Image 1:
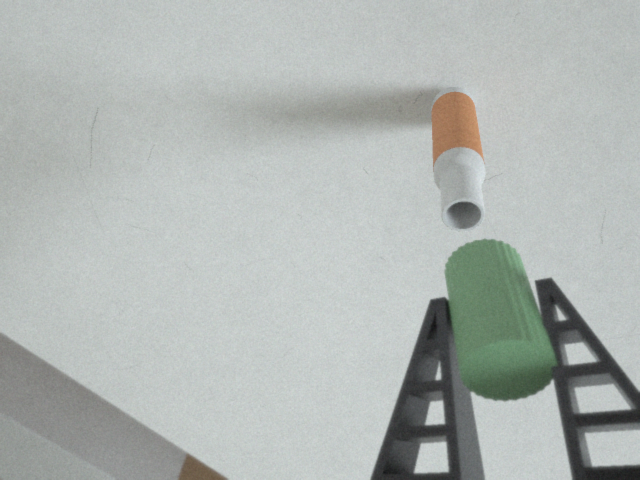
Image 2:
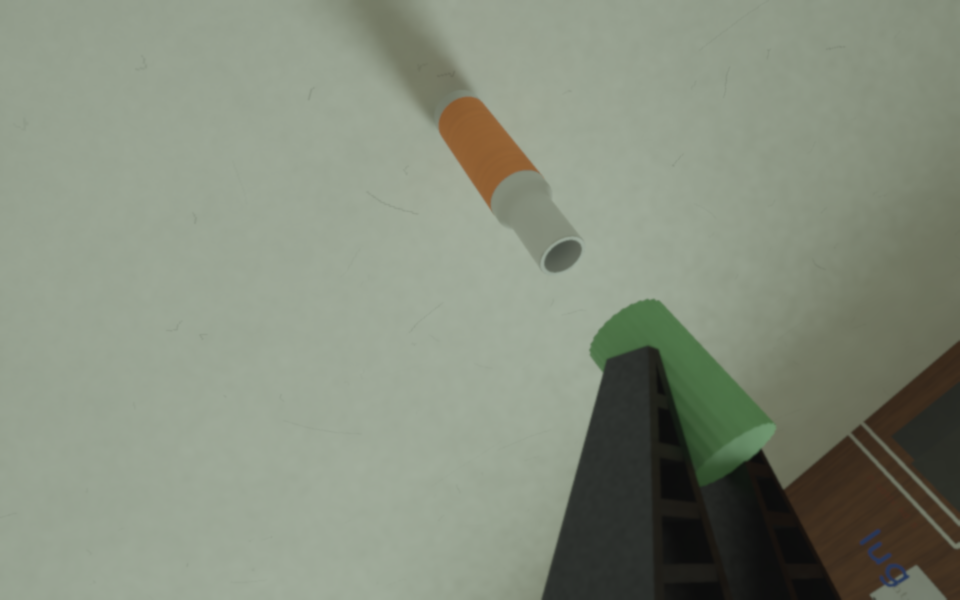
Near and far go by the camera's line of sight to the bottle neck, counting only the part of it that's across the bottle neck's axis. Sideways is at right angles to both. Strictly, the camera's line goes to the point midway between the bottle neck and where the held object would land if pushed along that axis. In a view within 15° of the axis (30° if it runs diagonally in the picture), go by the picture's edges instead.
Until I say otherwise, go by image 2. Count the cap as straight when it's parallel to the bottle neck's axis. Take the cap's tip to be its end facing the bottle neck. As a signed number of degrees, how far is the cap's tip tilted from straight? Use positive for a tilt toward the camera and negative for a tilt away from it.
+4°
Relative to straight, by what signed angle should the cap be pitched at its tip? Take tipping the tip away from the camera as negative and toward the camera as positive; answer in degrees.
-4°
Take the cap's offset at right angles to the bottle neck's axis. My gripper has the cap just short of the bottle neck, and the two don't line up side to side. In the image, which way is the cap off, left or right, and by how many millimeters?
Right, 1 mm
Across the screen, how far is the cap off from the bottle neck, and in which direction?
1 mm to the right
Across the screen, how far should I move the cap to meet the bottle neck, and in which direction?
1 mm to the left
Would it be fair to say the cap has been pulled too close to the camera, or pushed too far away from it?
pushed
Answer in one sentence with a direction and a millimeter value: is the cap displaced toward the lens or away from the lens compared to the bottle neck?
It is displaced 3 mm away from the lens.
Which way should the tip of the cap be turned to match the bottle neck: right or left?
Right
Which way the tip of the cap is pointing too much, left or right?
It points too much to the left.
